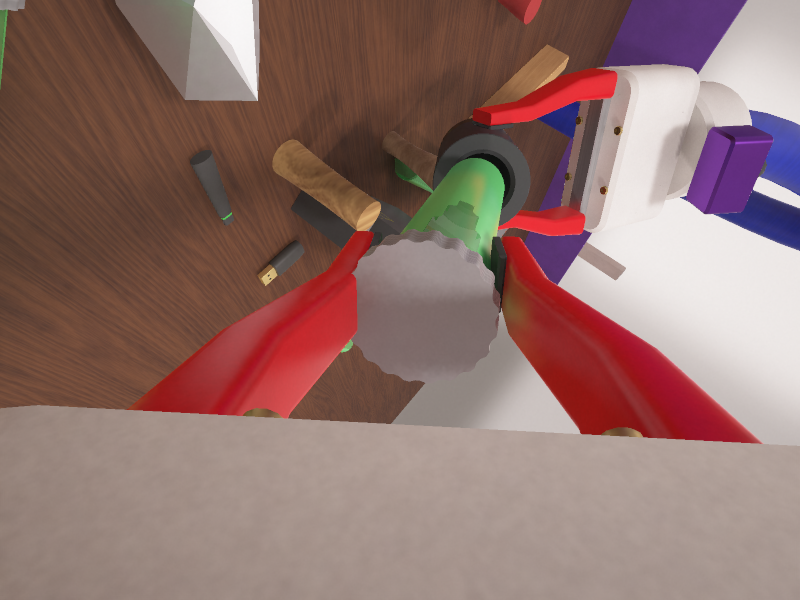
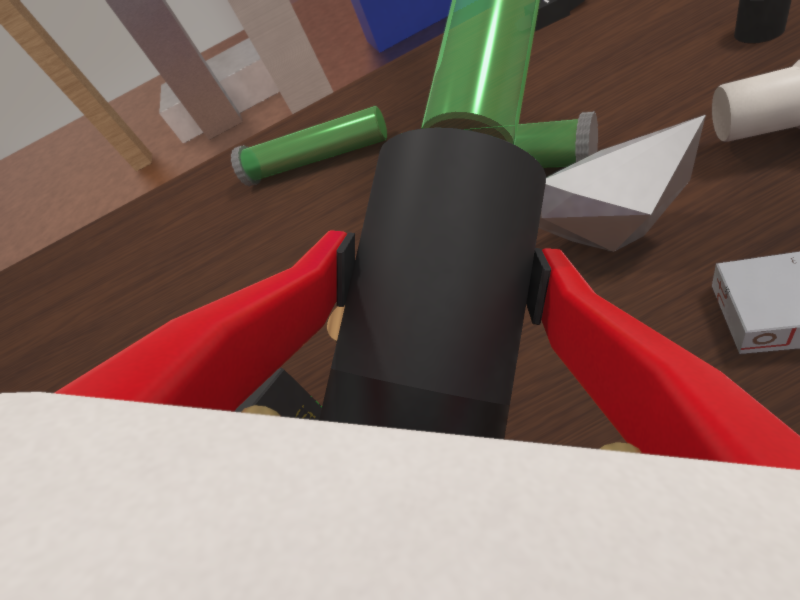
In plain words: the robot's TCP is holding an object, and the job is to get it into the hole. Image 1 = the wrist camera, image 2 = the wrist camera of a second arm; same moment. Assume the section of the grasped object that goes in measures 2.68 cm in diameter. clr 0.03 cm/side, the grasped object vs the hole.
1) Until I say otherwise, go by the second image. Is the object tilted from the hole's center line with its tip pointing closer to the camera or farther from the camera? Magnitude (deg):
7° closer
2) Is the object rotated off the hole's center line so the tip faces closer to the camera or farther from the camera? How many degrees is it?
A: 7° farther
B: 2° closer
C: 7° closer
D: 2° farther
C
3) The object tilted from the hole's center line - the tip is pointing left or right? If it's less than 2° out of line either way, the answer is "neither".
neither
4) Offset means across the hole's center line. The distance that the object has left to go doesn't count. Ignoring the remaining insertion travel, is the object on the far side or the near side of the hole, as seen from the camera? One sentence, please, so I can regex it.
It is on the far side.
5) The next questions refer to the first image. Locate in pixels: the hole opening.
x=481, y=184
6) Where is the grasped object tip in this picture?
x=474, y=188
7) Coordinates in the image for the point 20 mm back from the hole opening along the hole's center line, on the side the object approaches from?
x=483, y=194
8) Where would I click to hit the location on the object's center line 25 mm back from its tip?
x=468, y=201
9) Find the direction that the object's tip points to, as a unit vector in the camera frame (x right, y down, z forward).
[0.21, -0.40, 0.89]
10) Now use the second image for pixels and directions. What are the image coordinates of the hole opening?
x=461, y=171
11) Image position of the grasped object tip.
x=465, y=146
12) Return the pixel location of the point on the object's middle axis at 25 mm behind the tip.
x=480, y=75
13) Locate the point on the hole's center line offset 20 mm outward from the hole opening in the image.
x=473, y=104
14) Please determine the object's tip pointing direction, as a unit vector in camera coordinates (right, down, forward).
[-0.21, 0.93, -0.29]
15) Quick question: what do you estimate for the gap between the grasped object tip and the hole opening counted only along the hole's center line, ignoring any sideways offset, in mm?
9.1
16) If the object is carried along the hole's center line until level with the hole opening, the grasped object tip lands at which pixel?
x=459, y=176
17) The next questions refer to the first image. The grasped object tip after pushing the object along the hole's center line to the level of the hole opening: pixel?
x=473, y=183
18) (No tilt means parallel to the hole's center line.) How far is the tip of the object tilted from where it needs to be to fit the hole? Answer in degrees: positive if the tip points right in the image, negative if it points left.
+7°
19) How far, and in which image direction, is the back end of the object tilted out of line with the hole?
7° to the left
